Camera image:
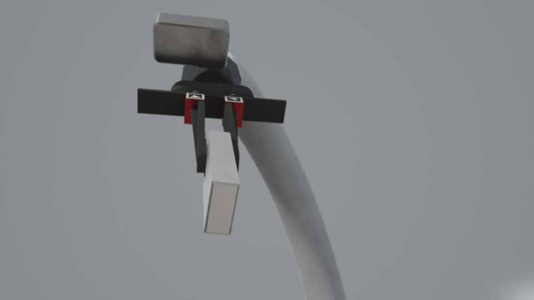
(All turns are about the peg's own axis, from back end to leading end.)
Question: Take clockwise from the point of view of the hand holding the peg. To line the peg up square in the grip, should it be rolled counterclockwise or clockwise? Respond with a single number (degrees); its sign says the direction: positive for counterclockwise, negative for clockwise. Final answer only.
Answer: -4
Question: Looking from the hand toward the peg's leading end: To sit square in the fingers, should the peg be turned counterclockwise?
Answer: no
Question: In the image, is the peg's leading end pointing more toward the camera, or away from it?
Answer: toward
